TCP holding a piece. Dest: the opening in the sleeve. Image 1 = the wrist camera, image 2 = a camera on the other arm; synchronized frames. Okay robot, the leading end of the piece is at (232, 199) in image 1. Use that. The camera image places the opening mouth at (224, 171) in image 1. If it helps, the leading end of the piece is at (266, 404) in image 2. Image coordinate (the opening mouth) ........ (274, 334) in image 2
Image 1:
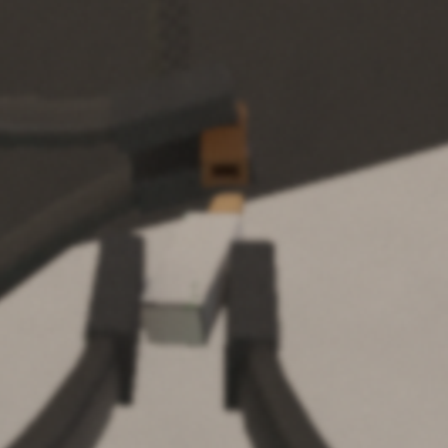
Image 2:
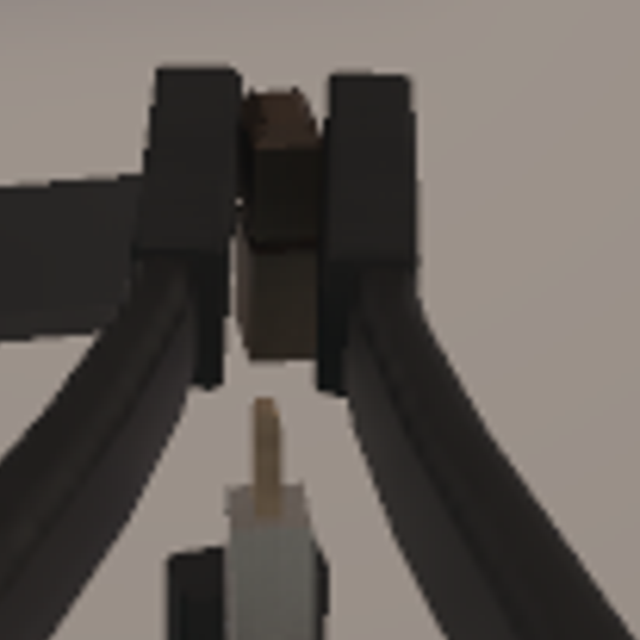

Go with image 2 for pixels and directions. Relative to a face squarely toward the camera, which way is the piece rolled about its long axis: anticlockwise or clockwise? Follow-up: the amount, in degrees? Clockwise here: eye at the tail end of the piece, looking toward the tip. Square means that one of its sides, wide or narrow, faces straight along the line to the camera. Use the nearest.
Can't tell exactly from this view: somewhere between 25° clockwise and 21° anticlockwise. I'd look again from closer, or from another side.
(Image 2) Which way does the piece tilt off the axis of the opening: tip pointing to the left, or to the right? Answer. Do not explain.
Left
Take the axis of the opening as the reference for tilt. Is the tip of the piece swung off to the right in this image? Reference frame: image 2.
No.
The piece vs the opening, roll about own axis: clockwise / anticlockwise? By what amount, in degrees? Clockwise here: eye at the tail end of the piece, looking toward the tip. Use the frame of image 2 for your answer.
Unclear from this view: somewhere between 10° clockwise and 21° anticlockwise. A closer look or another angle would help.
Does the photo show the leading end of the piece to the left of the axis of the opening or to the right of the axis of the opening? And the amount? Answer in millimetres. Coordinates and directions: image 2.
0.6 mm left
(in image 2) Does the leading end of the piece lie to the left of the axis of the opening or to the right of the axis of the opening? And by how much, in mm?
0.6 mm left
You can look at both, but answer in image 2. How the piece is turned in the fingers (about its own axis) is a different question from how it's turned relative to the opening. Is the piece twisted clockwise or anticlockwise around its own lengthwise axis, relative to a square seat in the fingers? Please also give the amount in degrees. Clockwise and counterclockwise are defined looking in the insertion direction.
Can't tell exactly from this view: somewhere between 3° clockwise and 27° anticlockwise. A closer look or another angle would help.
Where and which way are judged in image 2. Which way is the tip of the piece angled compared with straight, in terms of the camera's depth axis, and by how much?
Away from the camera, 14°
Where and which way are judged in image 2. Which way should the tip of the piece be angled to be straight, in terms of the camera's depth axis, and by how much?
Toward the camera, 14°
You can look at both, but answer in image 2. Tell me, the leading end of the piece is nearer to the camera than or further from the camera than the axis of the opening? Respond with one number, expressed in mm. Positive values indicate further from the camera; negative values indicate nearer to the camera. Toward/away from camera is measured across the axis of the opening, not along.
1.3
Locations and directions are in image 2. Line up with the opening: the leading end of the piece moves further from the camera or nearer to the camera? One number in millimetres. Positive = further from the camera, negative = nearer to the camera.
-1.3
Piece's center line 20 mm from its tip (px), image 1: (202, 264)
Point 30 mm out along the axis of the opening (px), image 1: (224, 265)
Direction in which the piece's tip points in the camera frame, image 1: [0.32, -0.40, 0.86]
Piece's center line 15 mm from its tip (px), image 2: (268, 544)
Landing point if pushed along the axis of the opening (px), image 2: (268, 326)
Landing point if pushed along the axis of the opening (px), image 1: (232, 173)
